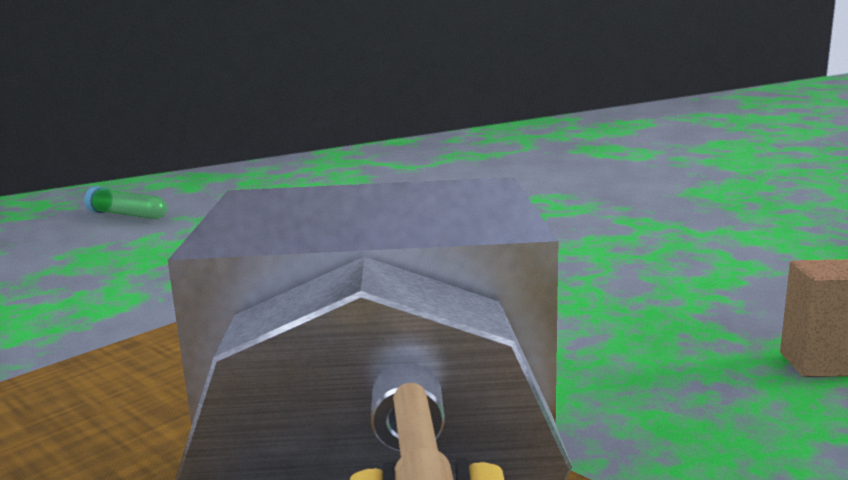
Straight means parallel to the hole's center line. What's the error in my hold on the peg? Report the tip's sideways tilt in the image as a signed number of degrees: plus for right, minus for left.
-3.5°

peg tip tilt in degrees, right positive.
-3.5

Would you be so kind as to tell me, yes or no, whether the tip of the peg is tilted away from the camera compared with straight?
No

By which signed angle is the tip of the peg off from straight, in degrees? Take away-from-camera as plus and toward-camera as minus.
-1.5°

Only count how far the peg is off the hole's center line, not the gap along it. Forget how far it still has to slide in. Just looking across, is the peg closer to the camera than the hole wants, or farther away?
closer

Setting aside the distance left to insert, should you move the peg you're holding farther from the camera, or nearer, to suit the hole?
Farther
